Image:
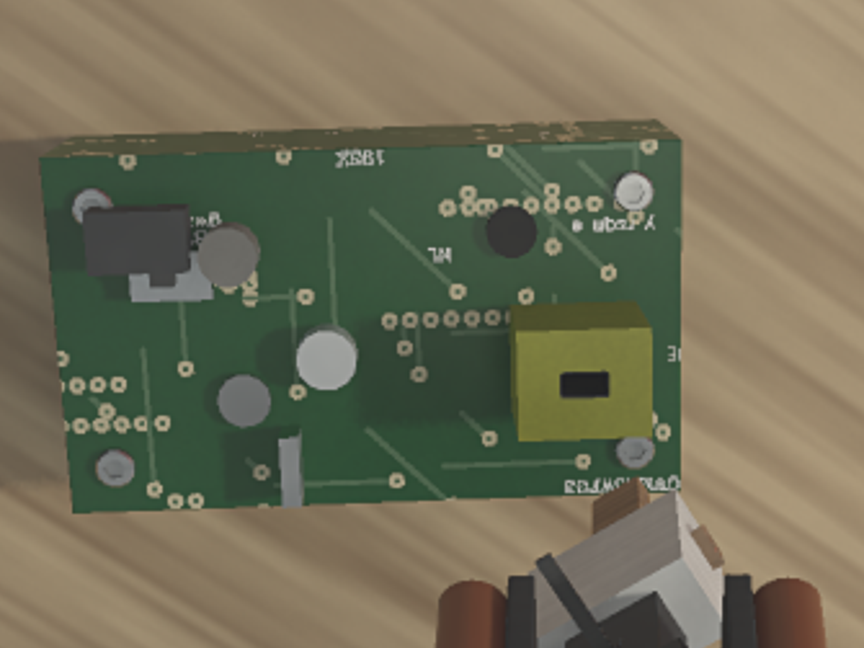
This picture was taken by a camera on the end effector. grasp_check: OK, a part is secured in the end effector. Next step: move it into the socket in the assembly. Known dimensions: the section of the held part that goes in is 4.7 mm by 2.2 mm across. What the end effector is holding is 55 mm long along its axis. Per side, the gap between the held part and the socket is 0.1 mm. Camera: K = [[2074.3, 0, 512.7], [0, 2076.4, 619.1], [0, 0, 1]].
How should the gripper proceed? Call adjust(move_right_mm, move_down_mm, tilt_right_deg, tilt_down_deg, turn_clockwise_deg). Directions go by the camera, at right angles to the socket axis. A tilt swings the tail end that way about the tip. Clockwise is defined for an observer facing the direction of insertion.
adjust(0.1, -1.1, 5, -6, 31)
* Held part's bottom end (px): (620, 496)
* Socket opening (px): (584, 385)
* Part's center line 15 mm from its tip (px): (623, 563)
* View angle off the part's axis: 21°
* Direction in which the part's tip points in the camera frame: [0.03, -0.41, 0.91]
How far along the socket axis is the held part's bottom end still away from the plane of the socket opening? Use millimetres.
Hard to tell from nearly end-on: about 23 to 46 mm. A look from the side would settle it.
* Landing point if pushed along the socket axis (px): (583, 395)
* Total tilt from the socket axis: 8°
